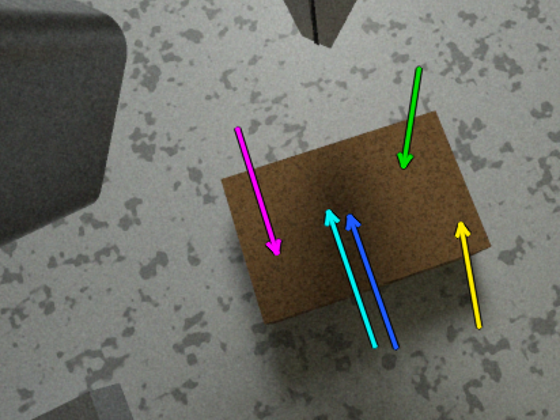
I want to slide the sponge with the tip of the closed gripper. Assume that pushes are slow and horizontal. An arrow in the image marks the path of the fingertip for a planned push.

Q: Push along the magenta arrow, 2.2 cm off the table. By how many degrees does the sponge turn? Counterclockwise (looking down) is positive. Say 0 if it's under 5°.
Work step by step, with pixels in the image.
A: The push goes from (237, 128) to (276, 252).
In the image, it goes mostly down.
The center of mass is at (352, 219). Projected to the push's height, it's at (353, 215).
The push's line passes left of the center of mass.
Pushing down, left of the center of mass, turns it counterclockwise.
Answer: 33
